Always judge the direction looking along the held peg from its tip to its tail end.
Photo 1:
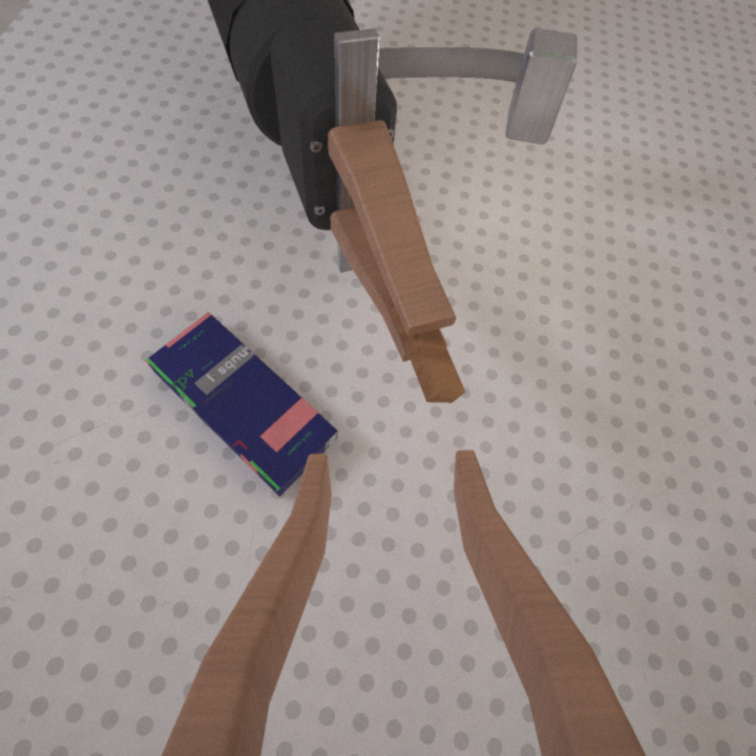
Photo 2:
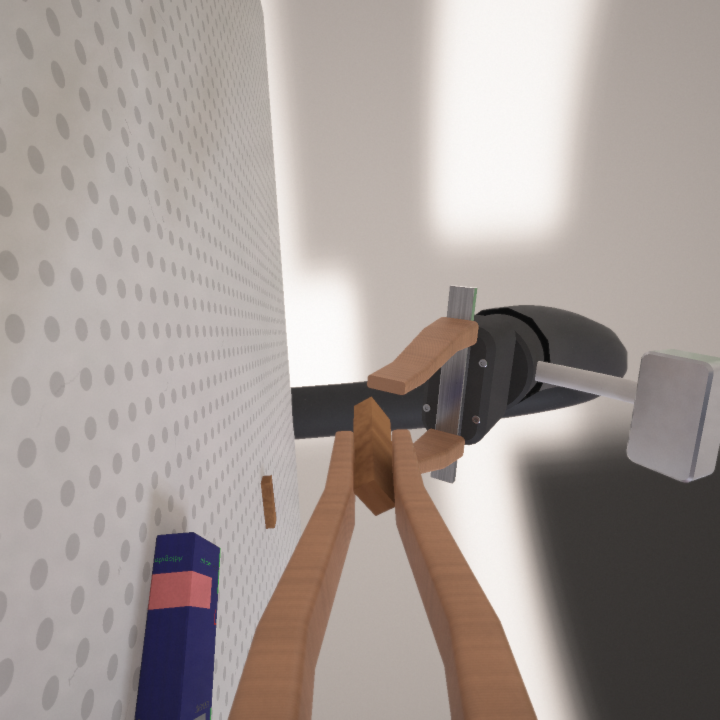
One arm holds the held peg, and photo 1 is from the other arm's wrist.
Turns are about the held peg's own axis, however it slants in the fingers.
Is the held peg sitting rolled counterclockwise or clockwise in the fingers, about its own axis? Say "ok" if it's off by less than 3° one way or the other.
clockwise
